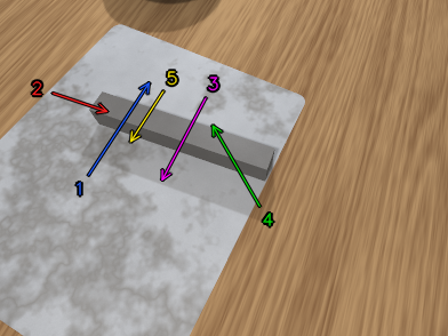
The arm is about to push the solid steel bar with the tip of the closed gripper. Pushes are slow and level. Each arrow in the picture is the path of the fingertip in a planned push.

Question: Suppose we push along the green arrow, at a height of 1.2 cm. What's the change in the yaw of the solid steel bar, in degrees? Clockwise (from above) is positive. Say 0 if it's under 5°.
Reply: -27
